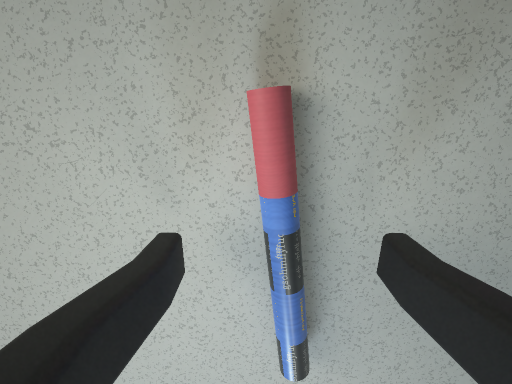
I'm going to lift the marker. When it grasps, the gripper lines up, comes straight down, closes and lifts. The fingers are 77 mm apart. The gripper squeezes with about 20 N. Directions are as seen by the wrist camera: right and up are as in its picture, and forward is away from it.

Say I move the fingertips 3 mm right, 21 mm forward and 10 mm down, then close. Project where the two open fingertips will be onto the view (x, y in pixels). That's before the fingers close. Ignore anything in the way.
[201, 265] and [364, 266]

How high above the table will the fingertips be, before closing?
5 mm

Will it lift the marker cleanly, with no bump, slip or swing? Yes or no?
Yes

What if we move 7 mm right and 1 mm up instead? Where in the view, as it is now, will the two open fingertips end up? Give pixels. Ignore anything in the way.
[201, 252] and [397, 253]

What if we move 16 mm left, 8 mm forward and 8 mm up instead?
[150, 232] and [332, 232]
